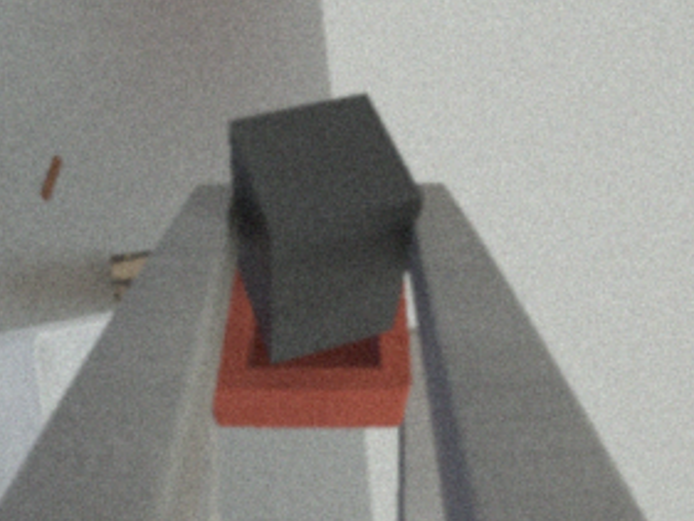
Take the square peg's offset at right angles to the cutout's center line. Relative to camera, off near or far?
Near
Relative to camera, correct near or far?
Far
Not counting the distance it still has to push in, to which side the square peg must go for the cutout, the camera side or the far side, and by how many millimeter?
To the far side, 7 mm.
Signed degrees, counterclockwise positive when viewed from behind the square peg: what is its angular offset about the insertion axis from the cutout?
+19
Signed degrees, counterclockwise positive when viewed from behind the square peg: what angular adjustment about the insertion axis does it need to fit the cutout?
-19
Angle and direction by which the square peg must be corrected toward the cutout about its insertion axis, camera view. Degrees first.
19° clockwise
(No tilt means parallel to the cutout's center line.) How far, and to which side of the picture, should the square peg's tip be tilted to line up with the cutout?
2° to the right
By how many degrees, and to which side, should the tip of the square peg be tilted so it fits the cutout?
2° to the right
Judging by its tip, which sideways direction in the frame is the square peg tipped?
Left
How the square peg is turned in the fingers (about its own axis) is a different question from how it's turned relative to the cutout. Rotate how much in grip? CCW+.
-19°
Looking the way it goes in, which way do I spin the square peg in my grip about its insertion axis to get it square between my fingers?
Clockwise
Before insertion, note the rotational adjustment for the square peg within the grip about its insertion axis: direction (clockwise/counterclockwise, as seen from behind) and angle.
Clockwise, 19°
